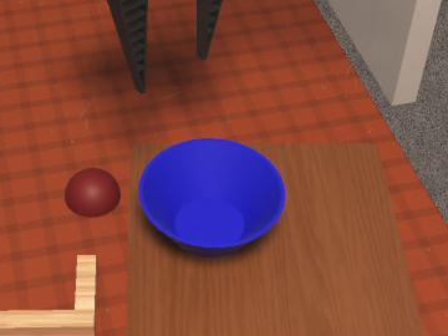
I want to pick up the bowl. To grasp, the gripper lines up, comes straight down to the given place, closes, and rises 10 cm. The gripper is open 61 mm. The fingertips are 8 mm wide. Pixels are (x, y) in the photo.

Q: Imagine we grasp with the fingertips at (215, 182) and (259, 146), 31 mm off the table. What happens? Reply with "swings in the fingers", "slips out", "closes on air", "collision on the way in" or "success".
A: swings in the fingers
